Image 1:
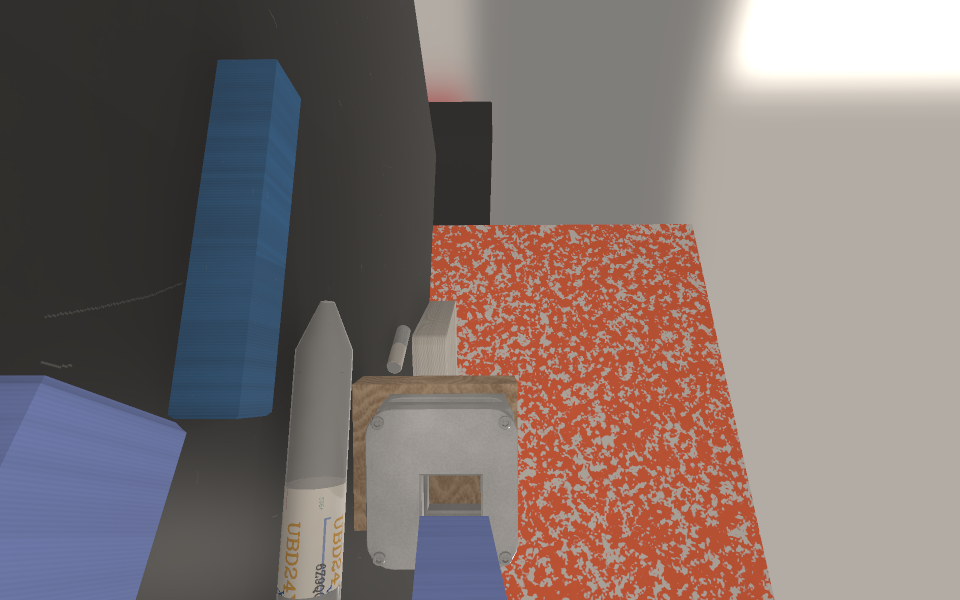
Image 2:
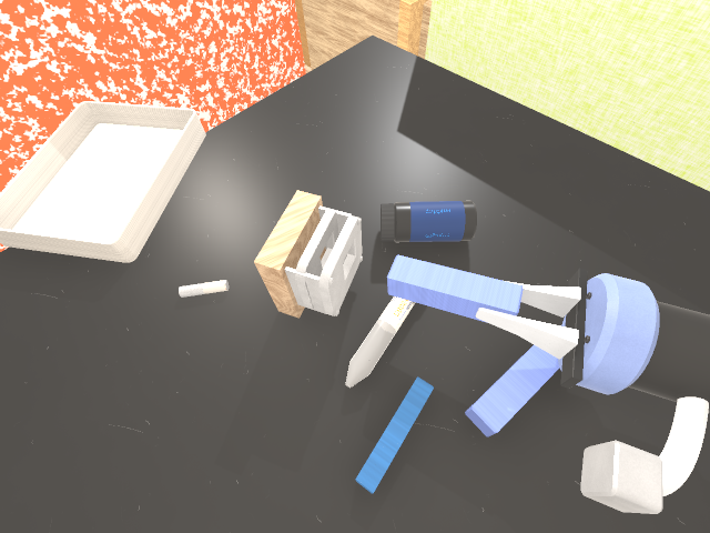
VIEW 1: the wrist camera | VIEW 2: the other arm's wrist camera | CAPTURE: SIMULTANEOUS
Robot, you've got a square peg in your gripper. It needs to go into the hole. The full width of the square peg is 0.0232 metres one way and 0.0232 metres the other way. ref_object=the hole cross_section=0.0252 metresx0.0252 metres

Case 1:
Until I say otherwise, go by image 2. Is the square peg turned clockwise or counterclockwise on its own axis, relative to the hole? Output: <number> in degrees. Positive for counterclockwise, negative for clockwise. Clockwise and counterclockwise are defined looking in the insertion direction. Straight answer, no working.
-2.9

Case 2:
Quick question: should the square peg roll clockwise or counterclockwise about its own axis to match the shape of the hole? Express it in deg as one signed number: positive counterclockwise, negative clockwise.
2.9

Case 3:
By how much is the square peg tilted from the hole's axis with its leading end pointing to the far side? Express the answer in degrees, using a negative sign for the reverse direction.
5.4

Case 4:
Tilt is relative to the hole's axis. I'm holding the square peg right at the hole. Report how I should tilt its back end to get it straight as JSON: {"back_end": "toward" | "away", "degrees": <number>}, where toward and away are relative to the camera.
{"back_end": "away", "degrees": 5.4}

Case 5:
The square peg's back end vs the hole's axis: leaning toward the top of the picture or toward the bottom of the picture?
up

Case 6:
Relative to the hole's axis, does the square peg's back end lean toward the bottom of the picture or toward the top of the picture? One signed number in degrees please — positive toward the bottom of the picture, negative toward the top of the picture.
-1.6

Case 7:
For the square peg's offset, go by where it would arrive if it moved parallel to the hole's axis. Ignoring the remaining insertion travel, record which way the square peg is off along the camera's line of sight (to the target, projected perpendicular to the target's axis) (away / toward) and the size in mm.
Toward, 4.9 mm

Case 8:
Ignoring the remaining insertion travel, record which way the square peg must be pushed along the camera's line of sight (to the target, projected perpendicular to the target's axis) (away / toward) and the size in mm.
Away, 4.9 mm
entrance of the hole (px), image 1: (451, 505)
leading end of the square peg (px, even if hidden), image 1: (452, 548)
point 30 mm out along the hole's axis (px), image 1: (445, 548)
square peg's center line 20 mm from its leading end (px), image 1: (454, 587)
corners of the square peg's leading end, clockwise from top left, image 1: (423, 517), (484, 517), (481, 578), (420, 579)
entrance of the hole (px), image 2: (349, 259)
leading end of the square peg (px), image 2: (391, 274)
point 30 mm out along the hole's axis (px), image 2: (384, 269)
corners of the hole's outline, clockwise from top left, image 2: (354, 238), (355, 256), (345, 279), (343, 263)
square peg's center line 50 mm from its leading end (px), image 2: (455, 291)
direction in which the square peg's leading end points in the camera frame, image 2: [-0.92, -0.26, 0.31]
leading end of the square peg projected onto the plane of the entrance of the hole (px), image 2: (347, 261)
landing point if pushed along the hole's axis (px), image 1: (458, 495)

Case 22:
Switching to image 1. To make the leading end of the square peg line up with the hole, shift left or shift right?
left

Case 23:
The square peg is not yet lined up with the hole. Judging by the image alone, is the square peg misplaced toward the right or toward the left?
Toward the right

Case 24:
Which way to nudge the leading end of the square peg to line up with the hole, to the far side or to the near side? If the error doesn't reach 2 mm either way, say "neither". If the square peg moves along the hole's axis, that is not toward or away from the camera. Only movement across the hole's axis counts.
far side

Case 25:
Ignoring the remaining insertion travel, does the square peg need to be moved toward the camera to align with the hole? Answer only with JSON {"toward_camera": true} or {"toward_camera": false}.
{"toward_camera": false}
